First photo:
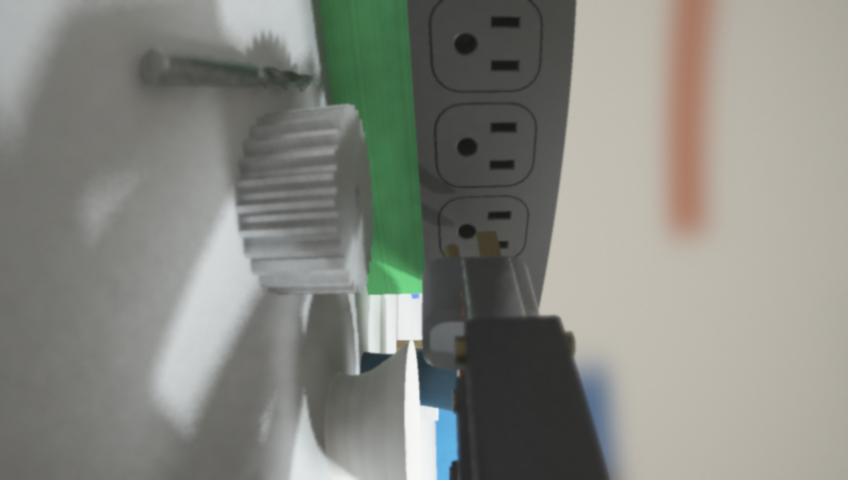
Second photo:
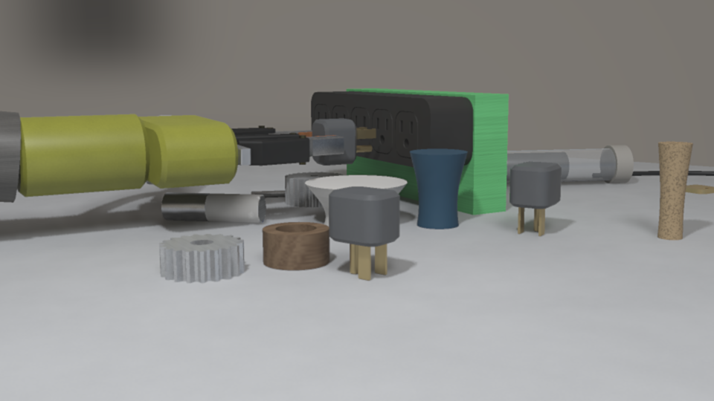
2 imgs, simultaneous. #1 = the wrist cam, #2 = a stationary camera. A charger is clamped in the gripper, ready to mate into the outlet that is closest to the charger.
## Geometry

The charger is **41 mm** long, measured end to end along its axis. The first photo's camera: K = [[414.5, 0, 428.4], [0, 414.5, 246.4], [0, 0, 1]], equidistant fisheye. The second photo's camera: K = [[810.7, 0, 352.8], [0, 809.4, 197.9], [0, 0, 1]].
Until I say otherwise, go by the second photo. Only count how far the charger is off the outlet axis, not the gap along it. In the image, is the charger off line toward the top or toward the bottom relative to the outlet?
Toward the bottom
